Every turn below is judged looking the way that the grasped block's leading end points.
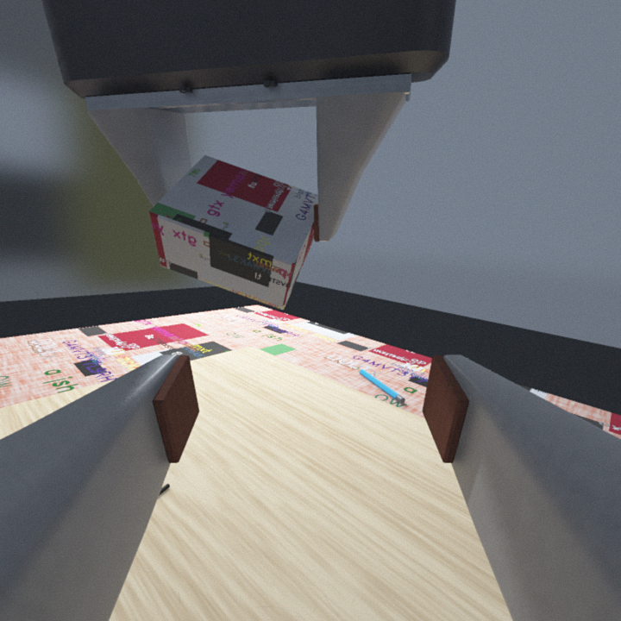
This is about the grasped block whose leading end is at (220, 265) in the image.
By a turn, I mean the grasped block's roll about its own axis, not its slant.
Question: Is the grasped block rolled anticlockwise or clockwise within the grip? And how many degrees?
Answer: Anticlockwise, 19 degrees
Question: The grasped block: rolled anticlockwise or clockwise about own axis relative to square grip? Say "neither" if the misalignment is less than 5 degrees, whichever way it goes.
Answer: Anticlockwise
